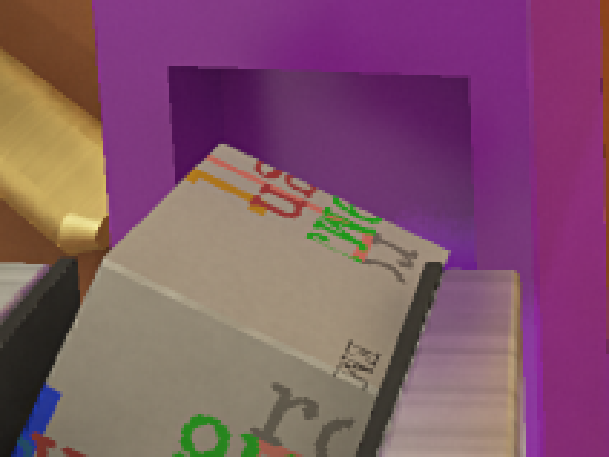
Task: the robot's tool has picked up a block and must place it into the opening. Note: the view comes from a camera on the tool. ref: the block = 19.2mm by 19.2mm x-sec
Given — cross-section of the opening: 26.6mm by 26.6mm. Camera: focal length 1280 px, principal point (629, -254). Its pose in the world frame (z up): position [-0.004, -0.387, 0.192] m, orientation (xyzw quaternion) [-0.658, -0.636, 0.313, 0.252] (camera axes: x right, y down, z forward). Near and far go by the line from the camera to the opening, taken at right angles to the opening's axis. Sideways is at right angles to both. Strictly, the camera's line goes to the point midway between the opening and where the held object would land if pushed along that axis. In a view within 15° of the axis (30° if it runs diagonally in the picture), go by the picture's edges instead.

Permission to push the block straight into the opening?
No. Swing the block's back end 10° to the far side, pivoting on its leading end. Twist it 26° counterclockwise, as seen from its back end. Then push it straight in.
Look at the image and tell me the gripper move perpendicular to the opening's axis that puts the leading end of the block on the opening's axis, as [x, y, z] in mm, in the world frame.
[-0.5, -1.4, 0.5]
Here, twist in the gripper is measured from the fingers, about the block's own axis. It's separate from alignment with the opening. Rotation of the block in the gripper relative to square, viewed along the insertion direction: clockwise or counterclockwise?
Clockwise
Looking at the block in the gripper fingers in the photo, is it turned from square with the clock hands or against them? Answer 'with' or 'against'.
with
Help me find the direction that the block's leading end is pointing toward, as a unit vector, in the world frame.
[-0.75, -0.05, -0.66]
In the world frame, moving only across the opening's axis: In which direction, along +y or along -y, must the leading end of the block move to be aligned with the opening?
-y
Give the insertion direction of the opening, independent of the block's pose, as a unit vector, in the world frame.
[-0.81, 0.07, -0.58]
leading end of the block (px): (283, 308)
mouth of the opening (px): (323, 219)
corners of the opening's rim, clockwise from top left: (167, 65), (469, 76), (480, 372), (187, 352)
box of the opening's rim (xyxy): [167, 65, 480, 372]
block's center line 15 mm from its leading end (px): (217, 414)
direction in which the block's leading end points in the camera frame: [0.02, -0.02, 1.00]
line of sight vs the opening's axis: 35°
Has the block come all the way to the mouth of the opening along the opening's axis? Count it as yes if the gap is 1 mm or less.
no
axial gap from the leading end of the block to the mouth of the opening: 12 mm
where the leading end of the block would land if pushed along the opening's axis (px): (340, 226)
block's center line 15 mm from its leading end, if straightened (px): (191, 440)
